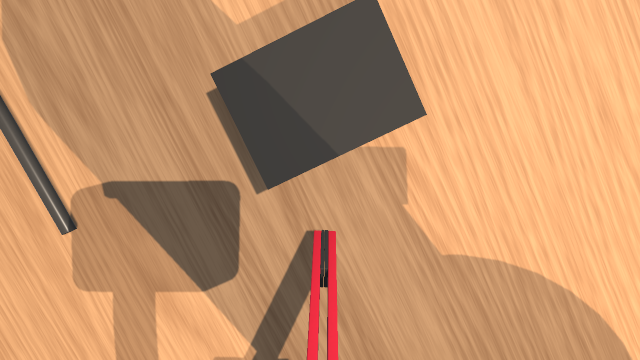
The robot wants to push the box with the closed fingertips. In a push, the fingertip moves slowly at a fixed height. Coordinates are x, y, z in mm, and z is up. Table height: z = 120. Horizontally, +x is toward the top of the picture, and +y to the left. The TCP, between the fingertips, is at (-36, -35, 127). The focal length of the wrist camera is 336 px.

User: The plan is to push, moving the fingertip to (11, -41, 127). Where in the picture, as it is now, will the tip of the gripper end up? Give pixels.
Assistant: (341, 128)

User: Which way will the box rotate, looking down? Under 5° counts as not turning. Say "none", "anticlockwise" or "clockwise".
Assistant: anticlockwise

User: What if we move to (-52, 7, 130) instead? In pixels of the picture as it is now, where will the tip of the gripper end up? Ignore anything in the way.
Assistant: (227, 277)

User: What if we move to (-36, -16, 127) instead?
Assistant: (280, 238)

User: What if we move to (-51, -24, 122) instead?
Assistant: (300, 269)
